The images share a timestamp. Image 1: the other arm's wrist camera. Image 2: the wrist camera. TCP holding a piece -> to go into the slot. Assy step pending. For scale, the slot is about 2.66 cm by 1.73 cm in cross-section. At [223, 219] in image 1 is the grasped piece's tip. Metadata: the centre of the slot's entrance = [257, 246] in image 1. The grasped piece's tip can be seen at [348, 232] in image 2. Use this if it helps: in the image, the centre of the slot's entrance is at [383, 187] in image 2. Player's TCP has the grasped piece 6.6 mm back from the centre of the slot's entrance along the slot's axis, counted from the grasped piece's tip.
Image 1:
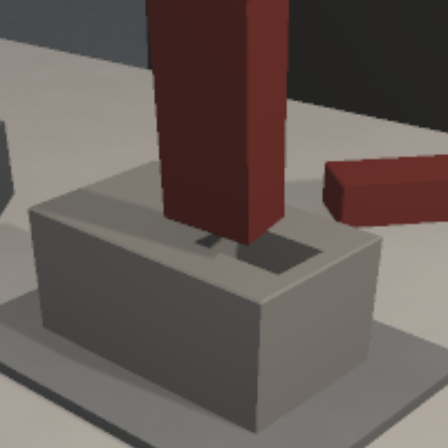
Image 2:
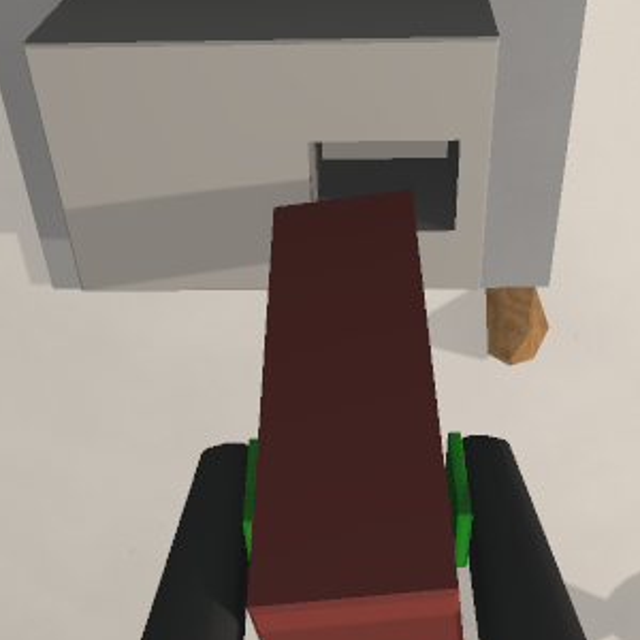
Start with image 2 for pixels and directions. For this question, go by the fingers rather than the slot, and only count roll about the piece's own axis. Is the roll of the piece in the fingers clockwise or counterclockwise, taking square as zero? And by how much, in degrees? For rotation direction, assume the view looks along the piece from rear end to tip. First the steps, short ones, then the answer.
Across its tip, its midline runs from [285, 239] to [411, 224]
Square in the fingers, that would run from [284, 234] to [411, 230]
So it's rolled about 6° counterclockwise
So: 6° counterclockwise
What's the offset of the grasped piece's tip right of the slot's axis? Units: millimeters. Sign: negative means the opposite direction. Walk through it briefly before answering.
Tip at [348, 232], slot at [383, 187]
Gap along the axis ≈ 6.6 mm
Pushed straight in, it lands at [349, 215]
Its miss has a component of 33.1 px left
Scale that way ≈ 5.47 px/mm
Offset = 33.1 / 5.47 = 6.1 mm
So: -6.1
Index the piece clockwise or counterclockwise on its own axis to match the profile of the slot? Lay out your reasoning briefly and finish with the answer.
Across its tip, its midline runs from [285, 239] to [411, 224]
Matched to the slot, that would run from [284, 234] to [411, 230]
So it's rolled about 6° counterclockwise
So: clockwise
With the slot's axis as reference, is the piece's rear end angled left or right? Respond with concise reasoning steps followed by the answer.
Tip at [348, 232]
50 mm back along its center line: [354, 431]
If it were straight, that would be at [335, 402]
The difference has a component of 19.0 px right
At about 7.1 px/mm, that's 19.0 / 7.1 = 2.7 mm
Its rear end leans asin(2.7 / 50) = 3° that way, so its tip points left
So: right
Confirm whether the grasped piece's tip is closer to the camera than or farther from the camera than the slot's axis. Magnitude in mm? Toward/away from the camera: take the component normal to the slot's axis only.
5.7 mm farther
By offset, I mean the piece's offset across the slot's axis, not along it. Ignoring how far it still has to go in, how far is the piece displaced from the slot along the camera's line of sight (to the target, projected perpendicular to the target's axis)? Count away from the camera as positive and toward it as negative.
+5.7 mm
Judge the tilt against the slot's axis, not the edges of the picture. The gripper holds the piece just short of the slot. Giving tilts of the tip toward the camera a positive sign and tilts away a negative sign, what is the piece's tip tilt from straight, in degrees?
+6°
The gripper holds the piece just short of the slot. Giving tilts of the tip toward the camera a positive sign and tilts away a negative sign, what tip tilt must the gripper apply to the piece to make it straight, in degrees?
-6°
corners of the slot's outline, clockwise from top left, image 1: [193, 242], [239, 220], [323, 251], [278, 275]
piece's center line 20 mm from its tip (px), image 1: [221, 136]
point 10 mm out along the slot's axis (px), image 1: [259, 205]
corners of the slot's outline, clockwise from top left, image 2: [307, 141], [460, 140], [455, 230], [312, 231]
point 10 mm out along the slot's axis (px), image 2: [383, 213]
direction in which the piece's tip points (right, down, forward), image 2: [-0.02, -0.73, 0.68]
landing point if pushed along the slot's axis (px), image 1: [223, 246]
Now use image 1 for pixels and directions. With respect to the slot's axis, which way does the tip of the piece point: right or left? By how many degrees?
2° right
